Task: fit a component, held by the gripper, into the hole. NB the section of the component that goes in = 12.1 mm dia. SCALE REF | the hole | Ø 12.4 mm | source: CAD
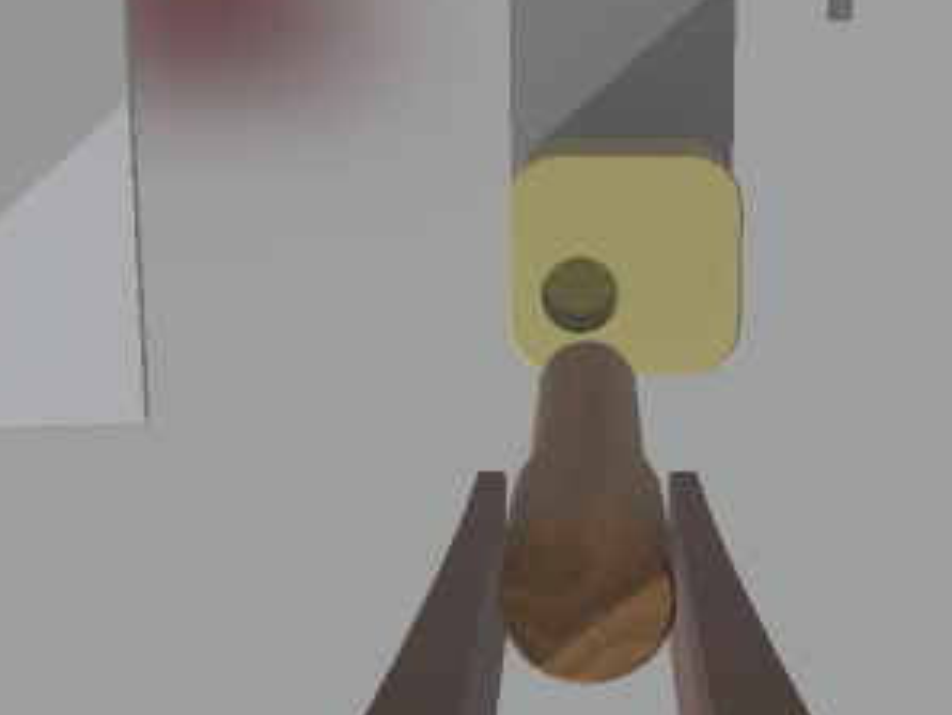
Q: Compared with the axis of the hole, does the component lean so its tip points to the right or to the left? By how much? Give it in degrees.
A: 0.0°
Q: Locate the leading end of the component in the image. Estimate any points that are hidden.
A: (587, 388)
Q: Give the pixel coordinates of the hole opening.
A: (580, 295)
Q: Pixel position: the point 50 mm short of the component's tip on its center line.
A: (587, 496)
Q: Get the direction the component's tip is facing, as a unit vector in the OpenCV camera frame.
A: [0.00, -0.21, 0.98]
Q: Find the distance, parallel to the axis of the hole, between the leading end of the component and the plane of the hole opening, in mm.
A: Can't tell exactly when looking along the axis: probably 66 to 97 mm. A side view would help.
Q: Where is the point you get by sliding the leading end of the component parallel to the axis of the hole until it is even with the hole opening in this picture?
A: (587, 295)
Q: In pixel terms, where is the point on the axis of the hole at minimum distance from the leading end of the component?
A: (577, 388)
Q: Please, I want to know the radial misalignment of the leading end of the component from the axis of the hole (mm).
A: 1.2 mm
